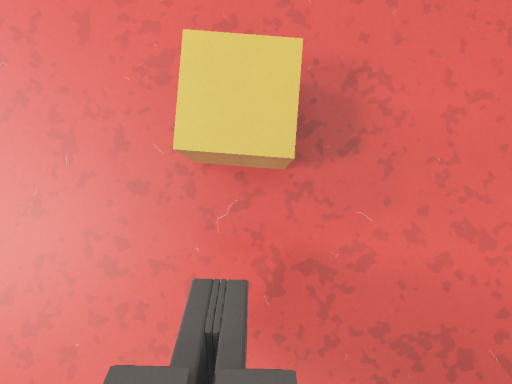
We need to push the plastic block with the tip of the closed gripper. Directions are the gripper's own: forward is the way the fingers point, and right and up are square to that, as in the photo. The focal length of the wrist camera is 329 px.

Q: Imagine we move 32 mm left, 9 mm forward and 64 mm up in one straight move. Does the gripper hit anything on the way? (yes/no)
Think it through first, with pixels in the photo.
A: Path of the gripper's tip: [221, 306] to [96, 96]
Height above the table: 31 mm to 53 mm
Nothing is in the way.
Answer: no
